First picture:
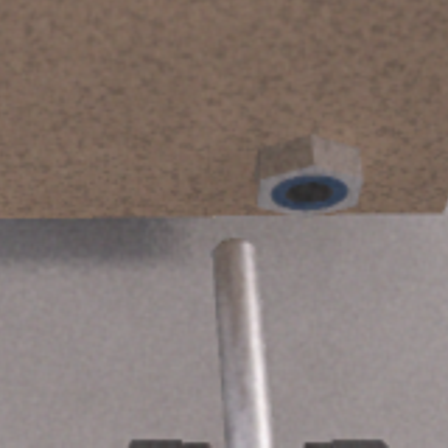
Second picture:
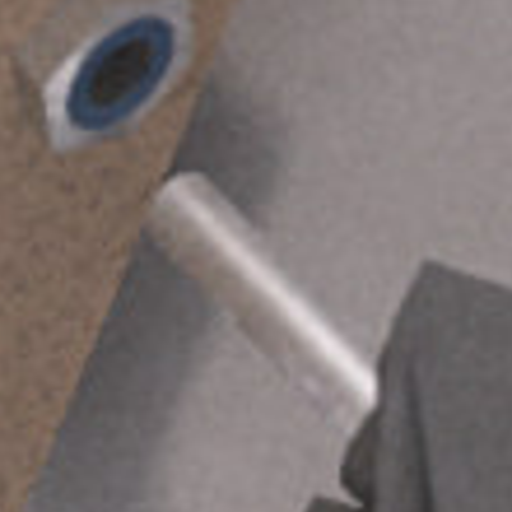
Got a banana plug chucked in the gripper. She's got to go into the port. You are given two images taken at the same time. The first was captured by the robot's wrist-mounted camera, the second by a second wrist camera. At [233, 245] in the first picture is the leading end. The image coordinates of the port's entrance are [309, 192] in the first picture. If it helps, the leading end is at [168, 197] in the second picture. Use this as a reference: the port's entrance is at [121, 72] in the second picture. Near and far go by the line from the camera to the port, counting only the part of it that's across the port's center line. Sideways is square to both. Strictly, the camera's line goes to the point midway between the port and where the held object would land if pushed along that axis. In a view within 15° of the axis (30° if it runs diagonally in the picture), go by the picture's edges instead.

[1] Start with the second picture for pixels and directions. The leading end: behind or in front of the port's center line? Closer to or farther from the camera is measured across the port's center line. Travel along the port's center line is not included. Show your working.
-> The second picture: leading end at [168, 197], port at [121, 72]
The first picture: leading end at [233, 245], port at [309, 192]
Let g be the gap along the axis, d the offset away from the second picture's camera, and s the offset to the right in the second picture
s ≈ -2.7 mm
In the second picture it looks 6.4 mm out along the axis: 0.84 g + 0.54 d + 0.01 s = 6.4
In the first picture it looks -7.2 mm across the axis (right is positive): -0.71 d + 0.7 s = -7.2
Solving: g = 2.8 mm, d = 7.5 mm
Final answer: Behind

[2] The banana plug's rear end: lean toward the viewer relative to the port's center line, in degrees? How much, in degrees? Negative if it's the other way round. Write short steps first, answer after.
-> If it were straight, the banana plug would be seen about 60° from end-on
It's seen about 59° from end-on
Its rear end leans 60 - 59 = 1° toward the viewer, so its leading end points away from the viewer
Final answer: 1
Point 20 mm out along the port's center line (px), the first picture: [334, 438]
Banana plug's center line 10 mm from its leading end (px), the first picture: [243, 360]
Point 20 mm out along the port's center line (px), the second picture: [381, 331]
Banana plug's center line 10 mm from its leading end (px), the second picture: [289, 320]
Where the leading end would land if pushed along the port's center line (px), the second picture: [137, 165]
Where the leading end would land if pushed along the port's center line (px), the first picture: [231, 215]
